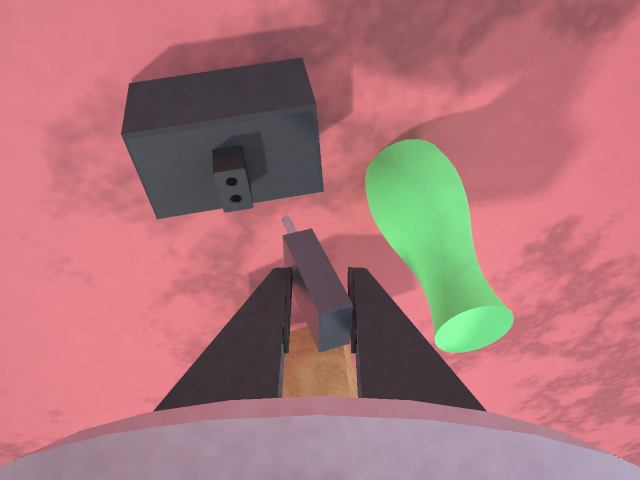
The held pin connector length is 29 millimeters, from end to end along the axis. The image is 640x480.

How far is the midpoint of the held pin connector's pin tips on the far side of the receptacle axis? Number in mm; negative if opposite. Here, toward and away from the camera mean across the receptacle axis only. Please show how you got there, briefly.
Leading end at (286, 228), receptacle at (234, 191)
Gap along the axis ≈ 11.8 mm
Pushed straight in, it lands at (280, 192)
Its miss has a component of 6.4 px away from the camera
Scale that way ≈ 3.35 px/mm
Offset = 6.4 / 3.35 = 1.9 mm
Answer: 1.9
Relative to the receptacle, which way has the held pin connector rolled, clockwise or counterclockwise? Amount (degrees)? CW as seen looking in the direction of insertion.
Clockwise, 5 degrees
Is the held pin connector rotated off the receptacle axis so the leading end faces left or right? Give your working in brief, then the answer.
Leading end at (286, 228)
20 mm back along its center line: (318, 294)
If it were straight, that would be at (299, 303)
The difference has a component of 19.9 px right
At about 5.33 px/mm, that's 19.9 / 5.33 = 3.7 mm
Its rear end leans asin(3.7 / 20) = 11° that way, so its leading end points left
Answer: Left
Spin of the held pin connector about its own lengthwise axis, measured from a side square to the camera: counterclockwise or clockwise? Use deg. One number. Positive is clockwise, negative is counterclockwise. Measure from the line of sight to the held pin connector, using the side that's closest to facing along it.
17
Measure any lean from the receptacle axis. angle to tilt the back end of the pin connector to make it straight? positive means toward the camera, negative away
-4°
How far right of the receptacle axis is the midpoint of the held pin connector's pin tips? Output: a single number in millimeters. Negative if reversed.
10.2
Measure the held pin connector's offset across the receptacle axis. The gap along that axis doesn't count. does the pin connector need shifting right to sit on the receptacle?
no
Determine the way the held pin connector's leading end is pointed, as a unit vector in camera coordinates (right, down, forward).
[-0.35, -0.63, 0.69]
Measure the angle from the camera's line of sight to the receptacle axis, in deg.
41 degrees
